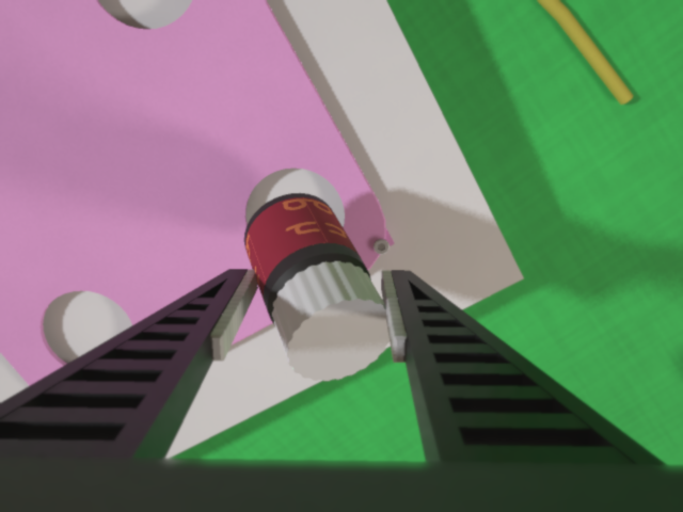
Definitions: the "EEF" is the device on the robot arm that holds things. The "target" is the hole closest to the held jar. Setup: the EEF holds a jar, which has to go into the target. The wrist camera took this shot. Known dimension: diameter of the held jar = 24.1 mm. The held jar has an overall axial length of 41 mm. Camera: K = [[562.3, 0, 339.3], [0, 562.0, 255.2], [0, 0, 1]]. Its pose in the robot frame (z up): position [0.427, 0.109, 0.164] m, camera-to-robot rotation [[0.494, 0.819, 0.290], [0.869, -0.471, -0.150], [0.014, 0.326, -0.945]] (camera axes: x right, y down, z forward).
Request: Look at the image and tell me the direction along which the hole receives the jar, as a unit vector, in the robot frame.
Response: [0.00, 0.00, -1.00]
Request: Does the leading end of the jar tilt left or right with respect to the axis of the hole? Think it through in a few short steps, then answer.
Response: Leading end at [289, 229]
30 mm back along its center line: [325, 307]
If it were straight, that would be at [278, 270]
The difference has a component of 55.0 px right
At about 4.75 px/mm, that's 55.0 / 4.75 = 11.6 mm
Its rear end leans asin(11.6 / 30) = 23° that way, so its leading end points left
So: left
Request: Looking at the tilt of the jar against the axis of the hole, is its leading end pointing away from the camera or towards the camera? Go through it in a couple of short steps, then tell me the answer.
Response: Leading end at [289, 229]
30 mm back along its center line: [325, 307]
If it were straight, that would be at [278, 270]
The difference has a component of 30.3 px away from the camera
At about 4.4 px/mm, that's 30.3 / 4.4 = 6.9 mm
Its rear end leans asin(6.9 / 30) = 13° that way, so its leading end points towards the camera
So: towards
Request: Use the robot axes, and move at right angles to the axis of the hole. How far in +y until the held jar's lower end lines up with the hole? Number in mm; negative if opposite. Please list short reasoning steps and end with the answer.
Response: Move right ≈ 0.8 mm, along [0.70, 0.72, 0.00]
Move away from the camera ≈ 0.5 mm, along [0.72, -0.70, 0.00]
y: 0.8 × 0.72 + 0.5 × -0.7 = 0.2 mm
So: +0.2
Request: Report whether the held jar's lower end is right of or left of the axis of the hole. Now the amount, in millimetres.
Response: 0.8 mm left
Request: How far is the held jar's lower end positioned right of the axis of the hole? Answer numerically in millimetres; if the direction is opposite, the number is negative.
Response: -0.8
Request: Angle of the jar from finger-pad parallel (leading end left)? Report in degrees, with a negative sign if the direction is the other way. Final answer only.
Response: +20
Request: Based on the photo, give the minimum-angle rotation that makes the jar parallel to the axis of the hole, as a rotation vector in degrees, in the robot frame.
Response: [7, -26, 0]
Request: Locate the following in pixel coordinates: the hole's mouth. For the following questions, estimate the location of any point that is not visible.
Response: [295, 217]
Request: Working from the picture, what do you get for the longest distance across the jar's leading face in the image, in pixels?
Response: 78
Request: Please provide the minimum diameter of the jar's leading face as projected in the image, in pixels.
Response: 62
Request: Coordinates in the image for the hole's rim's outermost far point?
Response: [284, 262]
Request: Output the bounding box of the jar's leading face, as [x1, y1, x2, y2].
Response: [250, 195, 326, 260]
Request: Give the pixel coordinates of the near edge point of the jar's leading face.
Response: [301, 196]
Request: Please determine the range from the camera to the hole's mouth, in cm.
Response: 15.8 cm
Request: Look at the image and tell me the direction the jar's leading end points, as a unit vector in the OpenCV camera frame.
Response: [-0.33, -0.59, 0.74]
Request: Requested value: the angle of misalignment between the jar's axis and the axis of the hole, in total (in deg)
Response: 27
